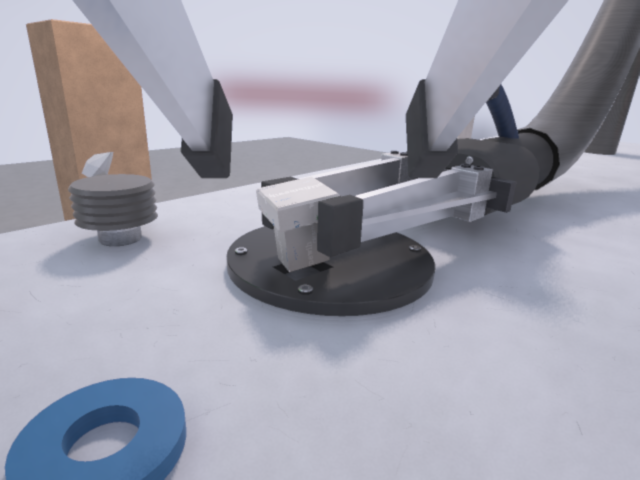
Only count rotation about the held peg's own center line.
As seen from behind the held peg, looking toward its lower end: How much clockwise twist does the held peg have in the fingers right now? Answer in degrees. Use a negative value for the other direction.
16

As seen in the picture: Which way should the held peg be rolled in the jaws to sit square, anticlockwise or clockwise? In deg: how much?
Anticlockwise, 16 deg

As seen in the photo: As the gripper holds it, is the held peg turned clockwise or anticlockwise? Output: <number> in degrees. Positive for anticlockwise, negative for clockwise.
-16

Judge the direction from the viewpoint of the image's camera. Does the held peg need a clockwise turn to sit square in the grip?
No
